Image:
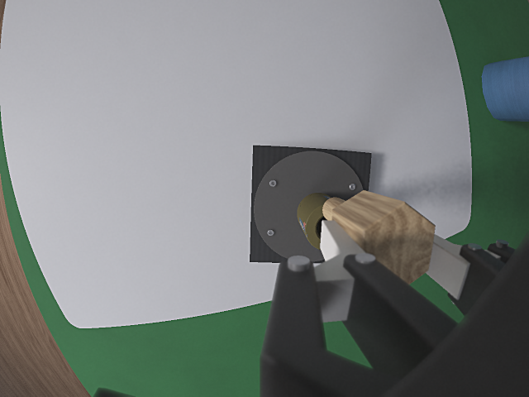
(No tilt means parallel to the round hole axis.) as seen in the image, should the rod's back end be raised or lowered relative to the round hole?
it should be lowered.
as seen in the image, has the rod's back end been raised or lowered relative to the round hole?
it's been raised.
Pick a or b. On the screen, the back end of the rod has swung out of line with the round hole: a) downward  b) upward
b
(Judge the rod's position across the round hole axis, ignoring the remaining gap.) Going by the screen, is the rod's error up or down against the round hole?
The error is up on the screen.
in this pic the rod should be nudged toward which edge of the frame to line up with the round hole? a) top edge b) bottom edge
b
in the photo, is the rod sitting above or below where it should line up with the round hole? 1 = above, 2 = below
1
